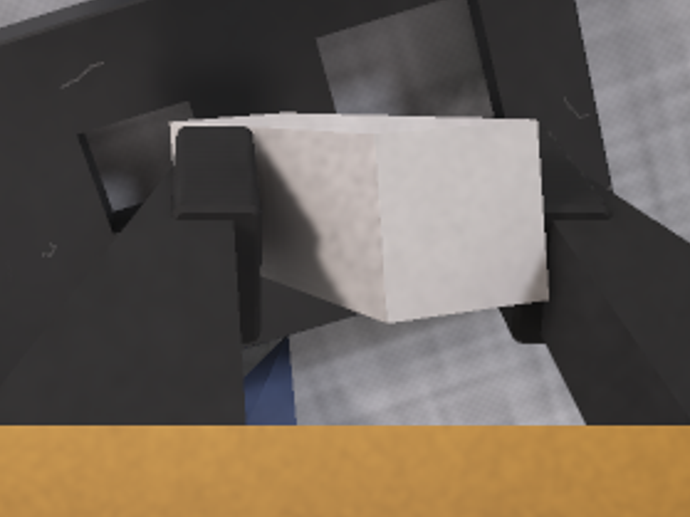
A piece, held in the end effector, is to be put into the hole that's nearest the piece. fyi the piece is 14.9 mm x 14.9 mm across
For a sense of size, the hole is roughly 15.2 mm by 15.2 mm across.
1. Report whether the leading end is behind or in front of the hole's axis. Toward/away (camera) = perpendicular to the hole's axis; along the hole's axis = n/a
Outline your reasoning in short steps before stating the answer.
Leading end at (231, 177), hole at (150, 168)
Gap along the axis ≈ 11.7 mm
Pushed straight in, it lands at (223, 140)
Its miss has a component of 17.1 px toward the viewer
Scale that way ≈ 6.96 px/mm
Offset = 17.1 / 6.96 = 2.5 mm
Answer: In front

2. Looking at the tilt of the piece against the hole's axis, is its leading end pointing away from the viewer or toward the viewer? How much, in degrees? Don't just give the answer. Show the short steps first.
Leading end at (231, 177)
50 mm back along its center line: (436, 214)
If it were straight, that would be at (285, 424)
The difference has a component of 156.1 px toward the viewer
At about 10.34 px/mm, that's 156.1 / 10.34 = 15.1 mm
Its tail end leans asin(15.1 / 50) = 18° that way, so its leading end points away from the viewer
Answer: Away, 18°

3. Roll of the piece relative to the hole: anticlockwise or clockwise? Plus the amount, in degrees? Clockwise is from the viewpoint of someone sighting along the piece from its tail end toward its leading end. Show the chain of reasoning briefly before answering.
Across its leading end, its midline runs from (227, 117) to (235, 238)
Matched to the hole, that would run from (211, 121) to (251, 233)
So it's rolled about 17° clockwise
Answer: Clockwise, 17°

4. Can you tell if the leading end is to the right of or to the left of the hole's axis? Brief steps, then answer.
Leading end at (231, 177), hole at (150, 168)
Gap along the axis ≈ 11.7 mm
Pushed straight in, it lands at (223, 140)
Its miss has a component of 76.8 px to the right
Scale that way ≈ 7.58 px/mm
Offset = 76.8 / 7.58 = 10.1 mm
Answer: Right

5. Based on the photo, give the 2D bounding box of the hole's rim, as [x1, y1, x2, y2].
[76, 100, 221, 234]

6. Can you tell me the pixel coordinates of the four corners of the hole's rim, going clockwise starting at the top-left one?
(76, 134), (188, 100), (221, 201), (113, 234)

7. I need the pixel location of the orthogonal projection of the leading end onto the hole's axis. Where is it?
(152, 207)
